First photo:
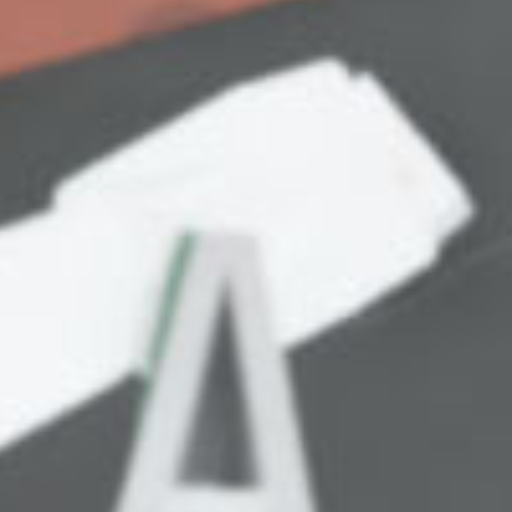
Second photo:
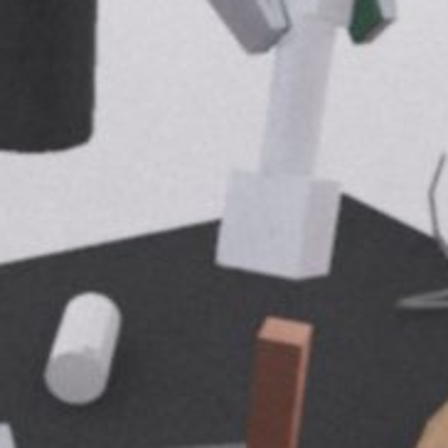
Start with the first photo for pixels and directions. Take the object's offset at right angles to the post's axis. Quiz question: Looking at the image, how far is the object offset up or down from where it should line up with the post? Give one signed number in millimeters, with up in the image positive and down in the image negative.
-5.6 mm

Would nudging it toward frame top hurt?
No

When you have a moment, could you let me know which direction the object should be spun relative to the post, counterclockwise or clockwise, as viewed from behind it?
Counterclockwise

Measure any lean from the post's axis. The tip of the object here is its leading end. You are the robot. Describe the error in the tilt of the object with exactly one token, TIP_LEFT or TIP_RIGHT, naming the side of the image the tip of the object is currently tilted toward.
TIP_RIGHT

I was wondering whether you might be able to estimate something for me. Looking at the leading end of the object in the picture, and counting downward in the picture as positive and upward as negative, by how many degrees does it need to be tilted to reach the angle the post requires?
+12°
